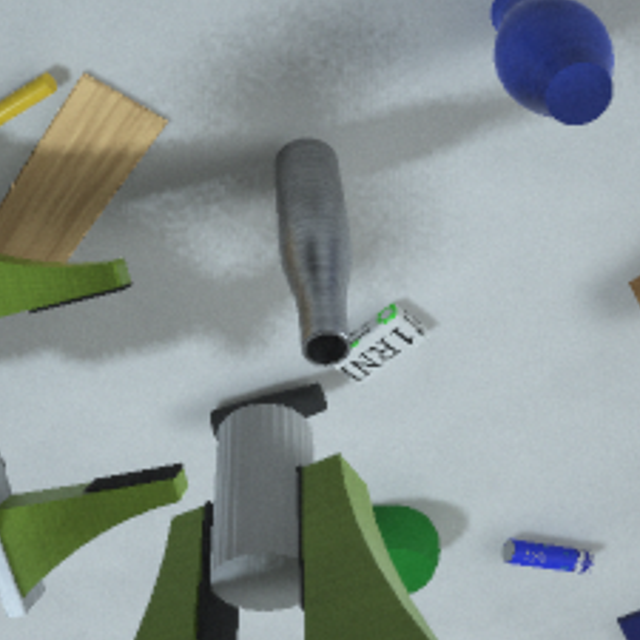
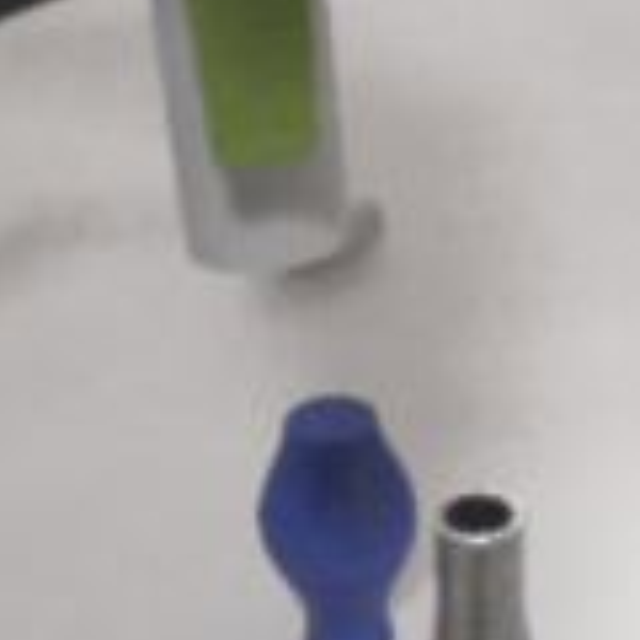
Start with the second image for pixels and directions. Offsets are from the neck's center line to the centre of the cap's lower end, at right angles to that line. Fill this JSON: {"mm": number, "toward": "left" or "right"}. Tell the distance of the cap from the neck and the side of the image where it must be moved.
{"mm": 19.3, "toward": "right"}
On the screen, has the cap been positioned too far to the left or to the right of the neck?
It has been positioned too far to the left.
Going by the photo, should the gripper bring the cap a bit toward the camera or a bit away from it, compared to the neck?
A bit away from the camera, 5.1 mm.
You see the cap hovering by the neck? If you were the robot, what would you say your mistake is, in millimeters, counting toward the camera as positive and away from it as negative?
+5.1 mm
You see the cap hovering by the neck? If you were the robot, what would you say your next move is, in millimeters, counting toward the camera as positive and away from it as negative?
-5.1 mm
